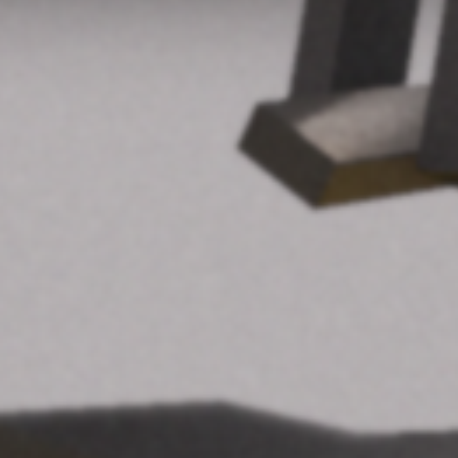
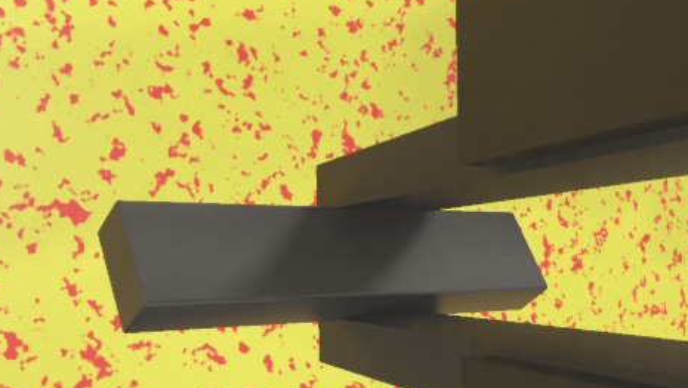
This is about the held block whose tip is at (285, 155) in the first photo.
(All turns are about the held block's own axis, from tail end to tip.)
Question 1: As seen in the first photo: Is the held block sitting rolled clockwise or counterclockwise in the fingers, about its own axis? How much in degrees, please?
Clockwise, 31 degrees
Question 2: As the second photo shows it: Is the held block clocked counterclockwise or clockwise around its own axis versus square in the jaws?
Counterclockwise
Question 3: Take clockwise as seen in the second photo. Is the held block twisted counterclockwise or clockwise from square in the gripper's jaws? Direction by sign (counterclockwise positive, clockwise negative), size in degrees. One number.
31
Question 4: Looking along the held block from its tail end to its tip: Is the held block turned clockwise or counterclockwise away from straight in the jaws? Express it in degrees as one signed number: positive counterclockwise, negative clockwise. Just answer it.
31
